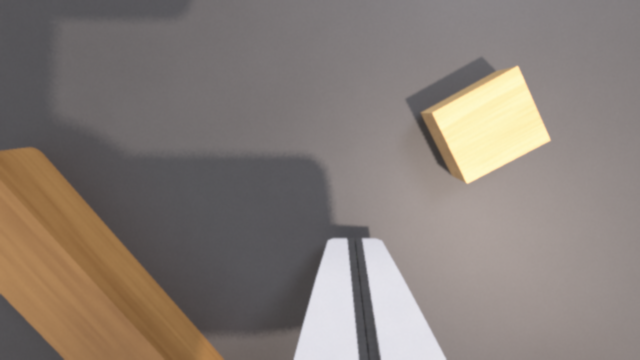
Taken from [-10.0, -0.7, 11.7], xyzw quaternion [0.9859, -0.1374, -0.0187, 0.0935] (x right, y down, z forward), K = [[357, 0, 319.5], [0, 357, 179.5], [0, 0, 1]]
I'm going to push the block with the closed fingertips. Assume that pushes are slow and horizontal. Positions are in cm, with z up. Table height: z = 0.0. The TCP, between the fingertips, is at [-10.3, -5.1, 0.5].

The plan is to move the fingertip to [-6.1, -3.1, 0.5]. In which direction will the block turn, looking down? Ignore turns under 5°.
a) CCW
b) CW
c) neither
a

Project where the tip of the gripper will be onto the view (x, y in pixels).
[467, 151]

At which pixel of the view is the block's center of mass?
[482, 125]

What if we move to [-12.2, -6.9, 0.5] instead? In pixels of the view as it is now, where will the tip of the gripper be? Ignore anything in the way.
[312, 306]

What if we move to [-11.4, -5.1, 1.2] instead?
[320, 260]

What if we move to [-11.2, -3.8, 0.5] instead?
[315, 213]
